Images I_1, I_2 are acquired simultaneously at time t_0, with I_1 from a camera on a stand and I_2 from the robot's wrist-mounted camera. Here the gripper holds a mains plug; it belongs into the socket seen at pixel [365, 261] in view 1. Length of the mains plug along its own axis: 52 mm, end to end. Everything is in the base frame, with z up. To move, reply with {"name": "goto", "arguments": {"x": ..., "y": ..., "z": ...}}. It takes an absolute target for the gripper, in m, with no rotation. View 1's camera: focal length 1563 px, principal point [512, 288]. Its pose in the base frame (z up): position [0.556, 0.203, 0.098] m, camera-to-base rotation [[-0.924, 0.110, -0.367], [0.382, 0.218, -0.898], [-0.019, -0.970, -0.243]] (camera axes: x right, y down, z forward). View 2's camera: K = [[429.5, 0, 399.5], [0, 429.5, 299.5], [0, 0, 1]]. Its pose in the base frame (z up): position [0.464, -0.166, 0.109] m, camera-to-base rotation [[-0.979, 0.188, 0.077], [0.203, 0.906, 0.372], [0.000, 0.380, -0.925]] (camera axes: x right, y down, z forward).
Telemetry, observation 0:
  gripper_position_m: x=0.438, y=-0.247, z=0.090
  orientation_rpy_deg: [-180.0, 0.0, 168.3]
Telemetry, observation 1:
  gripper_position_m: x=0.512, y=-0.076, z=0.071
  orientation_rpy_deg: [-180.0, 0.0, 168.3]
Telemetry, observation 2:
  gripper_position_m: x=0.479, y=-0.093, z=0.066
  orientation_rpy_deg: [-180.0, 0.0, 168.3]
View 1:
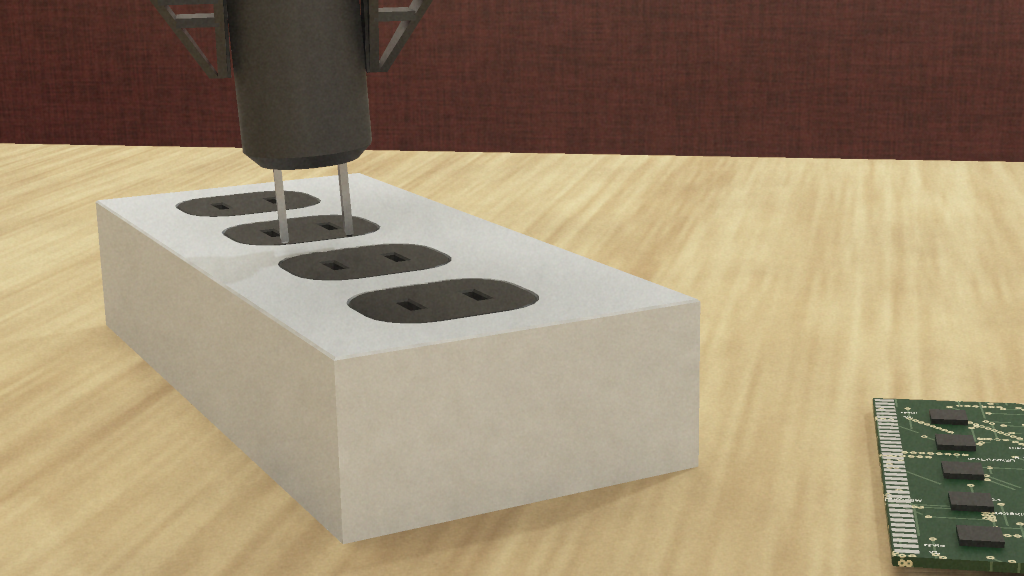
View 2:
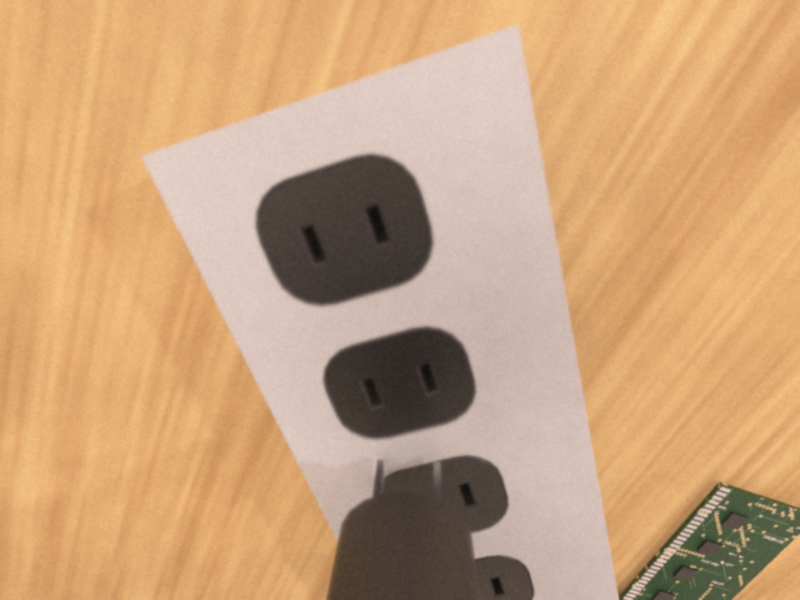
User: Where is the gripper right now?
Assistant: x=0.479, y=-0.093, z=0.066

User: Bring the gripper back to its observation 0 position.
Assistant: {"name": "goto", "arguments": {"x": 0.438, "y": -0.247, "z": 0.090}}

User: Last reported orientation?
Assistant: [-180.0, 0.0, 168.3]
